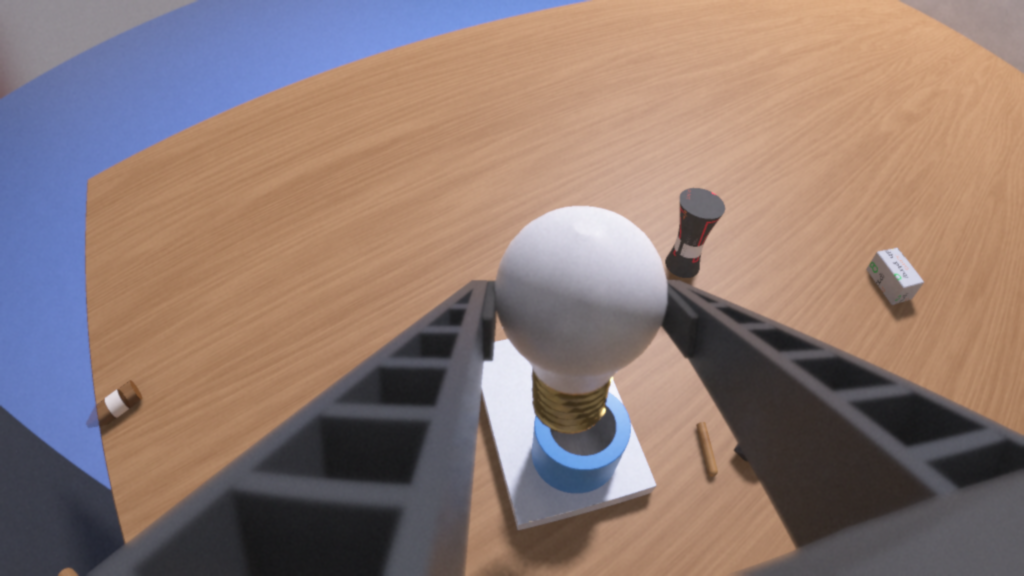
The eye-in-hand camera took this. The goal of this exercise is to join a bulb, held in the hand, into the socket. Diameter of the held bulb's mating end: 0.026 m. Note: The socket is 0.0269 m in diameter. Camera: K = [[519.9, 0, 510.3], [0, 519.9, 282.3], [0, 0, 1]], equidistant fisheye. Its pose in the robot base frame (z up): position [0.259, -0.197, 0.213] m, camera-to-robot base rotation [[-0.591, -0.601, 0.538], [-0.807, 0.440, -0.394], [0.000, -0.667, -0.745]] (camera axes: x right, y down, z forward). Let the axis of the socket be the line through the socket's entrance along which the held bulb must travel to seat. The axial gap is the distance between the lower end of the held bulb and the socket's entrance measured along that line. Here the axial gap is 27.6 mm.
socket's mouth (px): (583, 424)
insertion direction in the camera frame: [0.00, 0.67, 0.75]
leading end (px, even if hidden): (568, 402)
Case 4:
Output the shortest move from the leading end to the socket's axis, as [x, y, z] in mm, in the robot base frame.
[-1.2, -9.8, 0.0]
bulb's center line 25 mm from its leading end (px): (573, 359)
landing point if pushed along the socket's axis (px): (562, 436)
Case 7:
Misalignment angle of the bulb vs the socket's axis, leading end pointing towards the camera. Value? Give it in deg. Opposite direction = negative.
2
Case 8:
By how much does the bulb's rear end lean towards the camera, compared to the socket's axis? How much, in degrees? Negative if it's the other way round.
-2
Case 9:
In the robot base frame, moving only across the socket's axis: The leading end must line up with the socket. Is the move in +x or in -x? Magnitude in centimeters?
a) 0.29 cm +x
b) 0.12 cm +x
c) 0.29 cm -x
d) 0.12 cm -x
d
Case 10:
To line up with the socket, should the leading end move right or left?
right
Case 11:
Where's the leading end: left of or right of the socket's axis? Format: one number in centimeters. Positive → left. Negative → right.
0.70
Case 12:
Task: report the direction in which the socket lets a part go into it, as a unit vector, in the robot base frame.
[0.00, 0.00, -1.00]
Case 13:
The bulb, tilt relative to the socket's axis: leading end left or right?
right
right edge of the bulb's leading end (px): (602, 409)
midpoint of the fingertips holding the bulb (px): (577, 298)
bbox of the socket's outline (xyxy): [549, 395, 616, 455]
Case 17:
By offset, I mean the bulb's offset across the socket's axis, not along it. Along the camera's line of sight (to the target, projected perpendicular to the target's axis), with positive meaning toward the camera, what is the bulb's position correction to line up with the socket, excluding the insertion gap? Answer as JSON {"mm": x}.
{"mm": -6.9}
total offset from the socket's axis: 0.99 cm
